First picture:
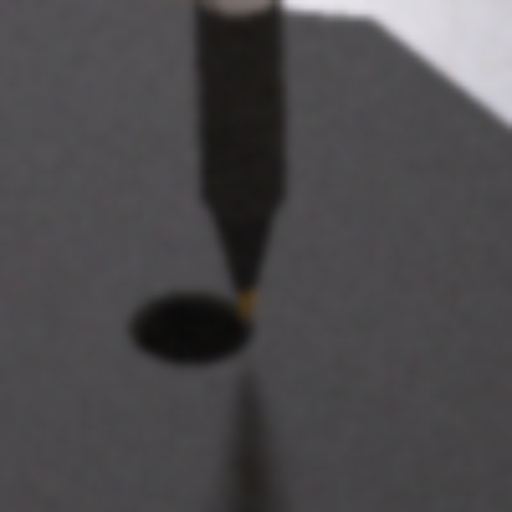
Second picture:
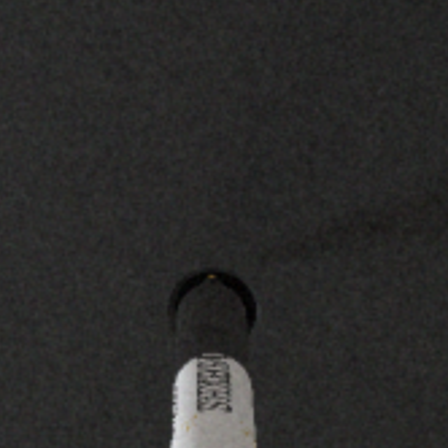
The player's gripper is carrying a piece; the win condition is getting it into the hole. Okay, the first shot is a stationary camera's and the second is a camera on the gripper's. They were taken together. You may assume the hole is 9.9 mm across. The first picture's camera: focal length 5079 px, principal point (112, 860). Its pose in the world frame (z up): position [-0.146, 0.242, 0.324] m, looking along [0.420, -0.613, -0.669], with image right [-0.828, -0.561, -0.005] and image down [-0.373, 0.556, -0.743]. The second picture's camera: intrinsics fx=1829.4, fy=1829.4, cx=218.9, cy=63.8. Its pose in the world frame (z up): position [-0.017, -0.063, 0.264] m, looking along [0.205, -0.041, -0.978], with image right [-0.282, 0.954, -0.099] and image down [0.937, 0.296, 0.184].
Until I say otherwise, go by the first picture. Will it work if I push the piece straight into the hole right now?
No. Tilt the piece's back end 6° to the far side, pivoting on its leading end. Shift the piece 4.8 mm left and 1.2 mm to the far side. Then slide it straight in.
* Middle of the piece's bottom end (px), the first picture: (246, 315)
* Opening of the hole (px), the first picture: (191, 328)
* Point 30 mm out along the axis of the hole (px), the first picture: (193, 40)
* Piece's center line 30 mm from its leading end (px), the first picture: (239, 47)
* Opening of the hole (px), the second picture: (214, 312)
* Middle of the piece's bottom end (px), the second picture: (210, 278)
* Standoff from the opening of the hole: 2.3 mm
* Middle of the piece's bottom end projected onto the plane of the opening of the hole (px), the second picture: (212, 272)
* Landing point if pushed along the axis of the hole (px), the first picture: (245, 336)

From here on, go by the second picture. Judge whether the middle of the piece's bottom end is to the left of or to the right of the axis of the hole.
Left

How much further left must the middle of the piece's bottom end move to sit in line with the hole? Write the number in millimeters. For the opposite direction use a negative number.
-1.7
